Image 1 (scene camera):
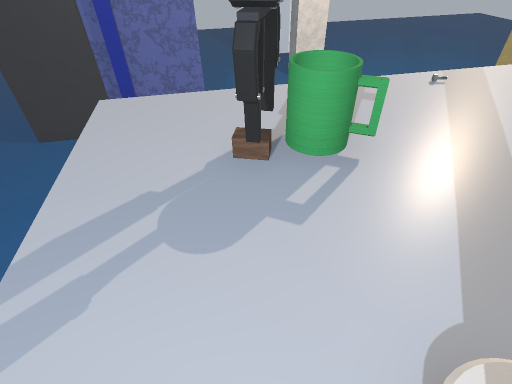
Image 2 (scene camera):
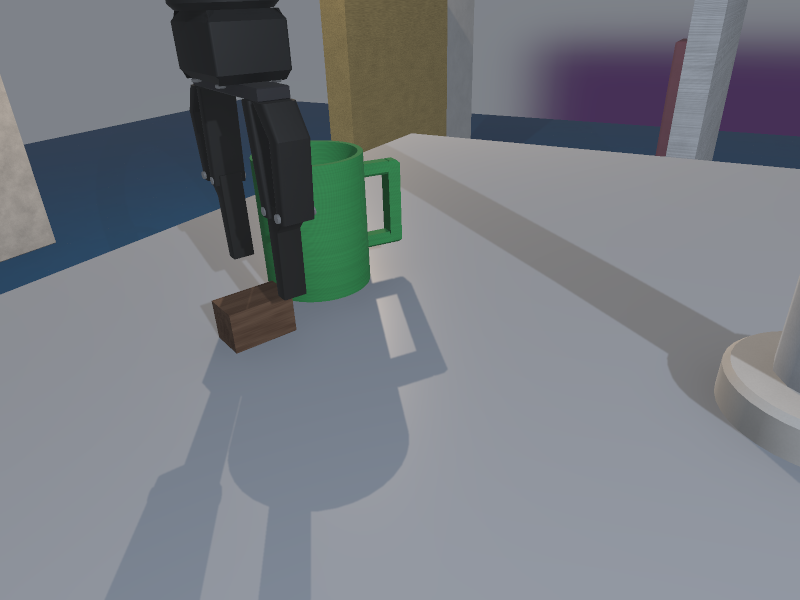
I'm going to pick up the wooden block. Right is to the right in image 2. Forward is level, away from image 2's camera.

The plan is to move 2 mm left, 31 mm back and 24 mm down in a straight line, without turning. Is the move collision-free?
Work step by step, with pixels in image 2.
Path of the gripper's tip: [265, 273] to [256, 336]
Height above the table: 38 mm to 14 mm
After 29 mm, a finger hits the wooden block at [246, 289].
Answer: No.
